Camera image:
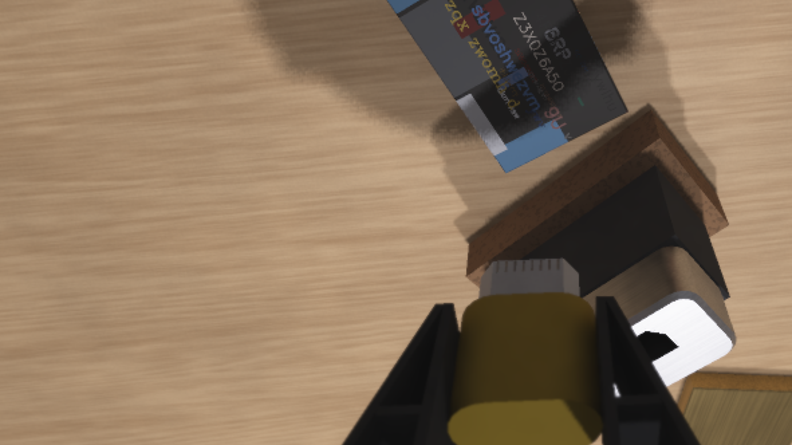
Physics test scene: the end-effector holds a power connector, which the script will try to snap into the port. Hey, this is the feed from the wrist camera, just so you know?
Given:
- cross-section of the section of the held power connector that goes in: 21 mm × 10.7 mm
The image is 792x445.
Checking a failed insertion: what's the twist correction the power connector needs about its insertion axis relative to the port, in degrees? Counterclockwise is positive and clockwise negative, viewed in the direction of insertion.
37°
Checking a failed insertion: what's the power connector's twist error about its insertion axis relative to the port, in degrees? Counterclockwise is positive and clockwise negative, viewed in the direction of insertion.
-37°
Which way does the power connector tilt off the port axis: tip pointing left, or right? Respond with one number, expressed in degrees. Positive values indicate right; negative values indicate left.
2
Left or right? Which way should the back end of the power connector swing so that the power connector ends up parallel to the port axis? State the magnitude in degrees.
Right, 2°
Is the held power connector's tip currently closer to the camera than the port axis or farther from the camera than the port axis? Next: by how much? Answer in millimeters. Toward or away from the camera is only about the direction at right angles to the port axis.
Closer, 41 mm
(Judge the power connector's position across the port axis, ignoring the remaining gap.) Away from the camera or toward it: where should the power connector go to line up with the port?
Away from it
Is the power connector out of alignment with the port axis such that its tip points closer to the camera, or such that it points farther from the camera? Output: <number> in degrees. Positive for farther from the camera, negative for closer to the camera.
0
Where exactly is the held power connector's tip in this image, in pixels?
(530,278)
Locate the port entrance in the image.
(634,354)
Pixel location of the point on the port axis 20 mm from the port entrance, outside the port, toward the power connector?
(645,412)
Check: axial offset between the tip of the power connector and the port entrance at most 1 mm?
No
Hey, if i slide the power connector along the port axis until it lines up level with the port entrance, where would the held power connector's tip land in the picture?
(529,244)
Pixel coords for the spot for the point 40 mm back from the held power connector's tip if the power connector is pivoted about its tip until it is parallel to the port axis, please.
(533,426)
